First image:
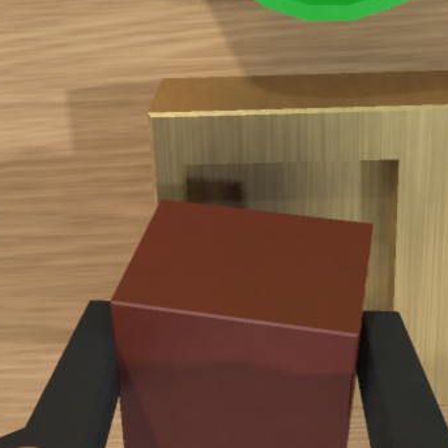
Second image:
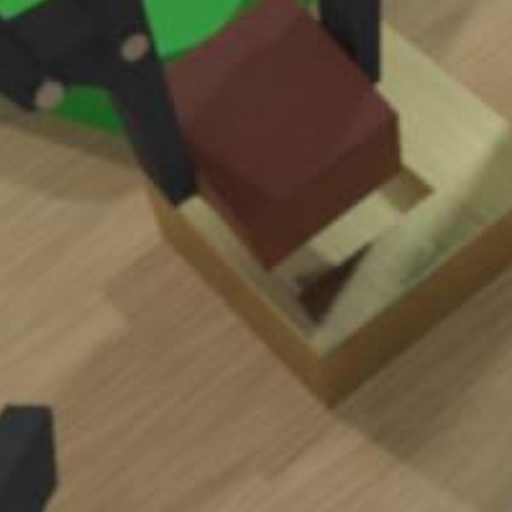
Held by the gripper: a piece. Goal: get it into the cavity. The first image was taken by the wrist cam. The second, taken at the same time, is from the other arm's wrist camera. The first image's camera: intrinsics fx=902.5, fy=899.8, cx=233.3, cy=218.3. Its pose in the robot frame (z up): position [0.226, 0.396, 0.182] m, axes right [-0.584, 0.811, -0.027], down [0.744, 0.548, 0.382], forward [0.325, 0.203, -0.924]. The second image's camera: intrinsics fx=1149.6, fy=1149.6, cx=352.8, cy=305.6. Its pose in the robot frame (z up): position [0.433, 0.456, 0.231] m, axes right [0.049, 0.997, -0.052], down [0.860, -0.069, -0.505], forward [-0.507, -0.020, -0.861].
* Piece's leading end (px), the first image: (263, 294)
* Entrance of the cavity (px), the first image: (291, 260)
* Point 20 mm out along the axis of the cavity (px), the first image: (294, 310)
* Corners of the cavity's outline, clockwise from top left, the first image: (181, 164), (398, 159), (392, 348), (193, 351)
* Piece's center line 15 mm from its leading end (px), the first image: (247, 350)
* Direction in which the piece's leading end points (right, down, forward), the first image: [0.20, -0.54, 0.82]
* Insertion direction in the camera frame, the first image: [0.03, -0.38, 0.92]
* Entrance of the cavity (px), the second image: (309, 187)
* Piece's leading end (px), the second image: (283, 160)
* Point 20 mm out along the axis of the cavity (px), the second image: (301, 128)
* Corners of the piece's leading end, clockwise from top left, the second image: (166, 149), (299, 52), (402, 171), (266, 274)
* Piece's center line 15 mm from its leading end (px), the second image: (273, 130)
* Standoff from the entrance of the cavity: 14 mm
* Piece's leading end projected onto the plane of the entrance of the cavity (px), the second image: (290, 200)
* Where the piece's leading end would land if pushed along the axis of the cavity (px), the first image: (262, 260)
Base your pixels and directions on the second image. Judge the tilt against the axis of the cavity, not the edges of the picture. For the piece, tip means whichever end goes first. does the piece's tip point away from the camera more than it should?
yes
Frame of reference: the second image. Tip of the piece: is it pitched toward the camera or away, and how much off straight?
Away, 14.6°
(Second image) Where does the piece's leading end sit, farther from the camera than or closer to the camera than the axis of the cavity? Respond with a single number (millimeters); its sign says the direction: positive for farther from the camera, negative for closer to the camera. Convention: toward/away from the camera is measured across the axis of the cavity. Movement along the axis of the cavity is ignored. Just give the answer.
-3
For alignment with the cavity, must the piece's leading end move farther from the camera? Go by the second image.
Yes
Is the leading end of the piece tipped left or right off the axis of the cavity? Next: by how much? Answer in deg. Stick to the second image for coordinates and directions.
3.1° right
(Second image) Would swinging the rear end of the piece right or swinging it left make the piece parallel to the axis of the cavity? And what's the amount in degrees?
3.1° right
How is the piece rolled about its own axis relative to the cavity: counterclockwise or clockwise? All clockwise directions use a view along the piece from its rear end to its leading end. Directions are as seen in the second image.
Clockwise
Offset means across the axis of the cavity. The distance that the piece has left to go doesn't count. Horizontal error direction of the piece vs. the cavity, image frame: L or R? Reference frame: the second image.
L
